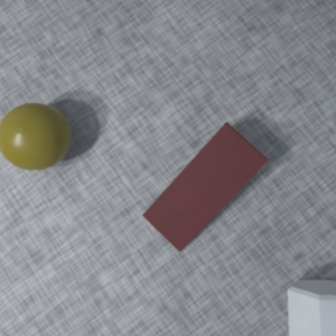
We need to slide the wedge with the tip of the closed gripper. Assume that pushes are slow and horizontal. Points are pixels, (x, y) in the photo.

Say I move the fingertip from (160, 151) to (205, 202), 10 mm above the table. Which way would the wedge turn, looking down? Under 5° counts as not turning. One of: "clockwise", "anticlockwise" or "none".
anticlockwise
